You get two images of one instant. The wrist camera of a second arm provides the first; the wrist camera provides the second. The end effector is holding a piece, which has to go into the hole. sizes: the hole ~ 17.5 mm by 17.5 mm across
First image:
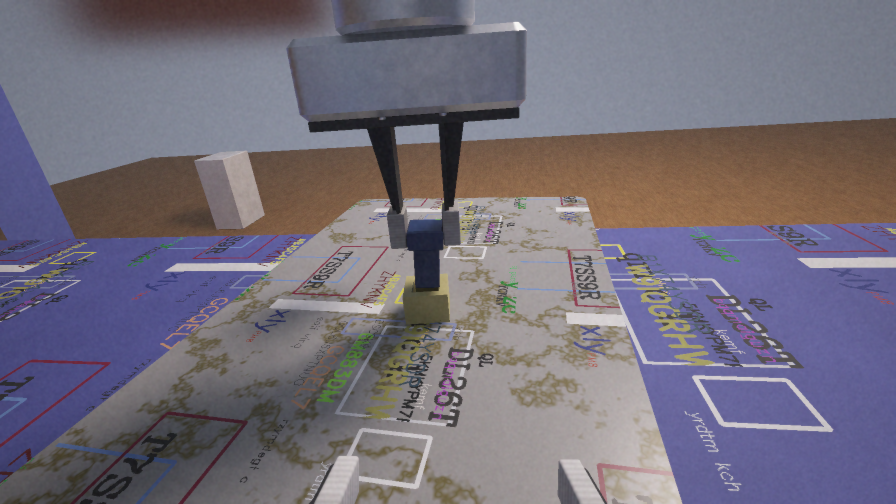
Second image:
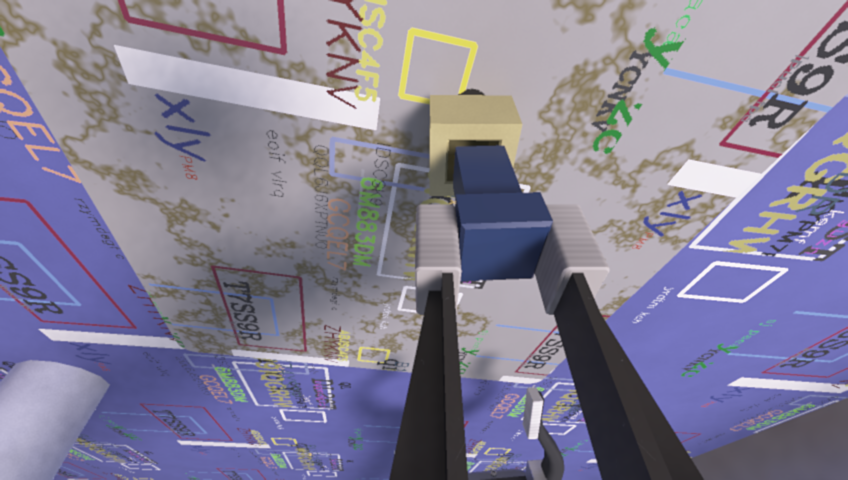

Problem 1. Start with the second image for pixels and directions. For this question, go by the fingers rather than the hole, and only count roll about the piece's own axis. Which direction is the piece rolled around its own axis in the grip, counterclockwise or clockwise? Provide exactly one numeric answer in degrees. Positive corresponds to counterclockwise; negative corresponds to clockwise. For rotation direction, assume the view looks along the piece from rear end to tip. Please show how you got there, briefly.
Across its tip, its midline runs from (456, 165) to (497, 164)
Square in the fingers, that would run from (456, 165) to (497, 164)
So it's rolled about 0°
Answer: 0
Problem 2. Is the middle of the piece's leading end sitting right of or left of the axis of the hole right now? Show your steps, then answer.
Tip at (477, 165), hole at (472, 162)
Gap along the axis ≈ 1.6 mm
Pushed straight in, it lands at (476, 162)
Its miss has a component of 4.7 px right
Scale that way ≈ 2.82 px/mm
Offset = 4.7 / 2.82 = 1.7 mm
Answer: Right
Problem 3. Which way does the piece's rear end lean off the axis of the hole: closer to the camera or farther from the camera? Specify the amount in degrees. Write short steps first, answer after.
Tip at (477, 165)
30 mm back along its center line: (492, 223)
If it were straight, that would be at (486, 223)
The difference has a component of 1.0 px farther from the camera
At about 2.41 px/mm, that's 1.0 / 2.41 = 0.4 mm
Its rear end leans asin(0.4 / 30) = 1° that way, so its tip points closer to the camera
Answer: Farther, 1°
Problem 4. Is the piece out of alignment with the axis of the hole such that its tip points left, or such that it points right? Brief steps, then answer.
Tip at (477, 165)
30 mm back along its center line: (492, 223)
If it were straight, that would be at (486, 223)
The difference has a component of 5.5 px right
At about 3.42 px/mm, that's 5.5 / 3.42 = 1.6 mm
Its rear end leans asin(1.6 / 30) = 3° that way, so its tip points left
Answer: Left
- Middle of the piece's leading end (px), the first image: (428, 282)
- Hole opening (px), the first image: (426, 284)
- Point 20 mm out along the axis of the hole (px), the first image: (423, 259)
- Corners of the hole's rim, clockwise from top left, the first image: (414, 279), (438, 278), (438, 290), (412, 291)
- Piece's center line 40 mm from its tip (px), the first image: (425, 229)
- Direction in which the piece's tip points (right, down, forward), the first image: [0.02, 0.91, 0.42]
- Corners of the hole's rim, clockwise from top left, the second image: (448, 141), (499, 141), (492, 182), (446, 182)
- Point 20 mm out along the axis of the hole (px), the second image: (477, 198)
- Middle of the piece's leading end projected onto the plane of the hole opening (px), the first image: (428, 284)
